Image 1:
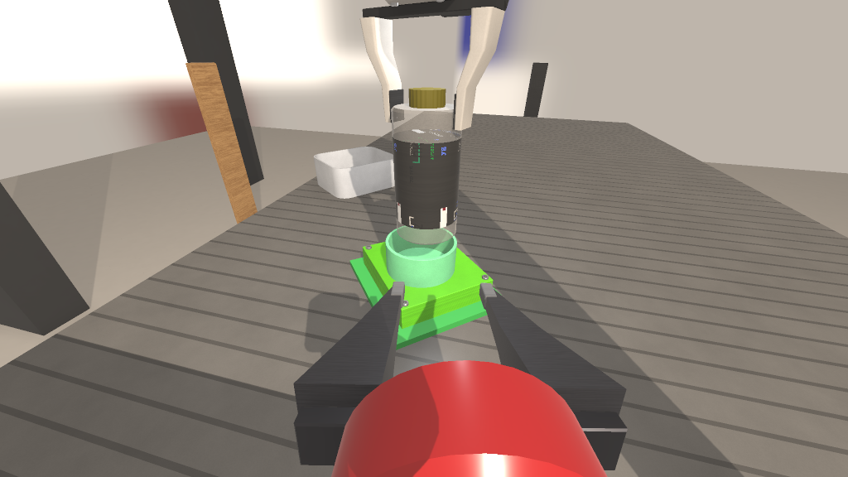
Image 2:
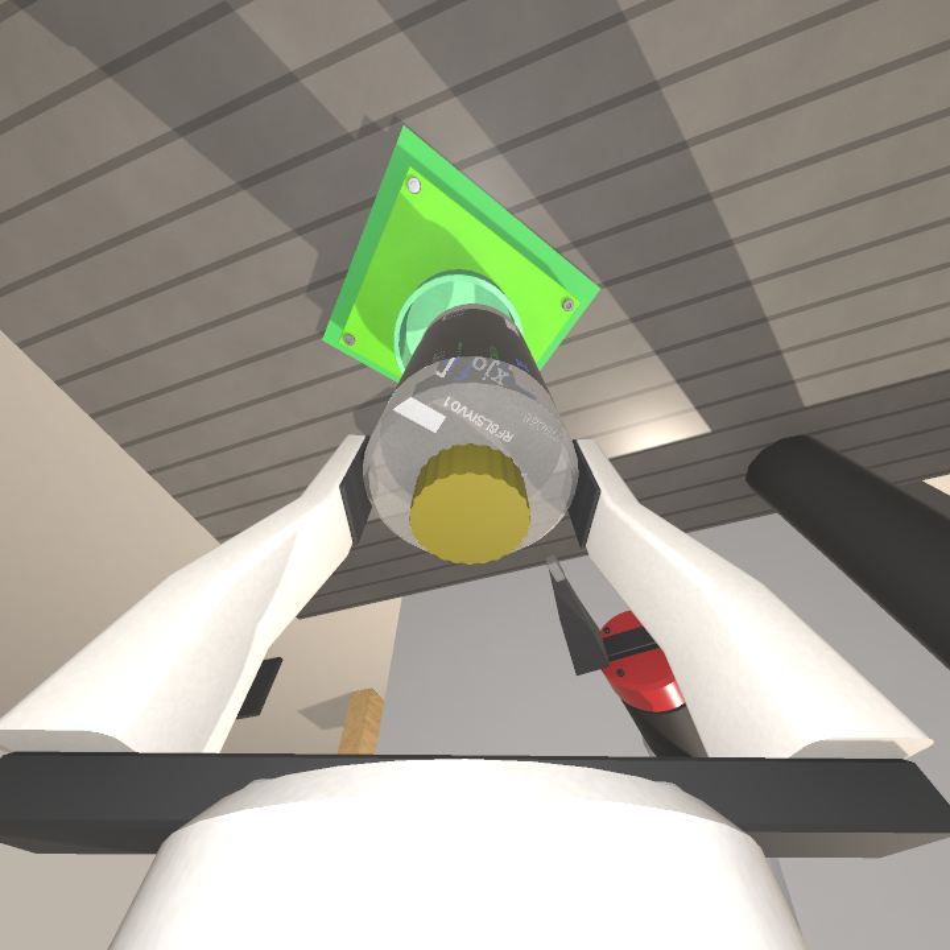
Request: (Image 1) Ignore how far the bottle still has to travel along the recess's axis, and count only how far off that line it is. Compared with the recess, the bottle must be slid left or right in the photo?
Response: Left
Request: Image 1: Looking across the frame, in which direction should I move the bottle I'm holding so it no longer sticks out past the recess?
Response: To the left.
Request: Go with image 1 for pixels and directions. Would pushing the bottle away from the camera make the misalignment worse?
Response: No
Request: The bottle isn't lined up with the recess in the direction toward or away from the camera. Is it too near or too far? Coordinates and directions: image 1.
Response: Too near
